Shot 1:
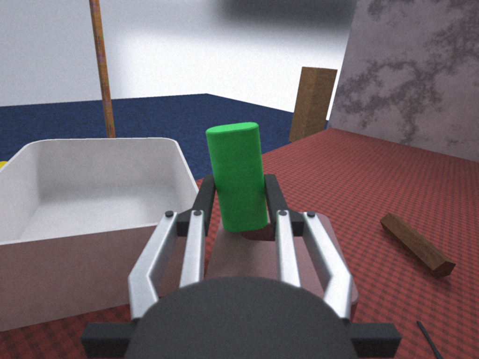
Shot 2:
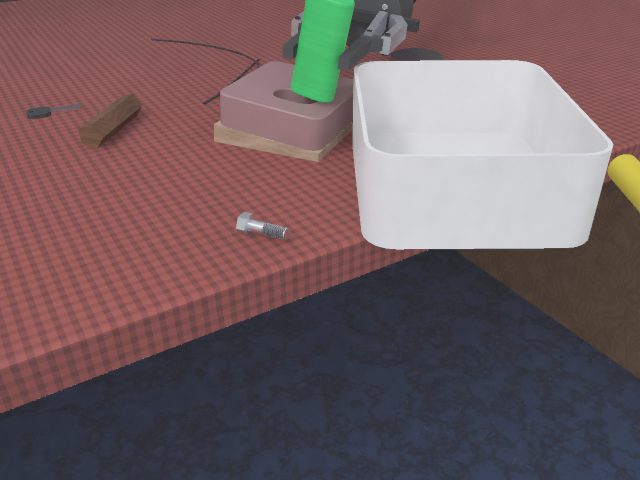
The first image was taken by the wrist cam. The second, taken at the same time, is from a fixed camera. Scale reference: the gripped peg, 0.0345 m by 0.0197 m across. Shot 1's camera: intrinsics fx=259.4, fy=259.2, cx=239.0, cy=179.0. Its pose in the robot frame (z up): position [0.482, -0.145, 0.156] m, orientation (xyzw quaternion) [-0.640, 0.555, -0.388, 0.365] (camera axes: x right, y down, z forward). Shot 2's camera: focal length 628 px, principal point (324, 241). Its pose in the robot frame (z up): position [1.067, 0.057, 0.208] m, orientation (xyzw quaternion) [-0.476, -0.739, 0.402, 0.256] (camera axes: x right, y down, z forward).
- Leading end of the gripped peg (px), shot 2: (312, 93)
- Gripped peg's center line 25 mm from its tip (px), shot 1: (241, 195)
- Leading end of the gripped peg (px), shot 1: (245, 224)
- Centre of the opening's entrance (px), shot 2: (295, 95)

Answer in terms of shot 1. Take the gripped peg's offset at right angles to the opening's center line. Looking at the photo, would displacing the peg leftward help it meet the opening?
No
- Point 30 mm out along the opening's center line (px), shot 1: (265, 196)
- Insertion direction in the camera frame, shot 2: [-0.08, 0.81, 0.58]
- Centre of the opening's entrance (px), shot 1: (263, 231)
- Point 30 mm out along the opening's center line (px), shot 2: (297, 58)
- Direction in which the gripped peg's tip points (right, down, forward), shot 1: [0.13, 0.90, 0.41]
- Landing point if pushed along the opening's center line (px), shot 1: (245, 229)
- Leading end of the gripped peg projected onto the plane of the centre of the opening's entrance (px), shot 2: (311, 100)
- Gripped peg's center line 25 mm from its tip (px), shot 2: (318, 63)

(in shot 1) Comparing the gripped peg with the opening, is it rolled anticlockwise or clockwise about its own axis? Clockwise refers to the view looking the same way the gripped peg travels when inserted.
Anticlockwise
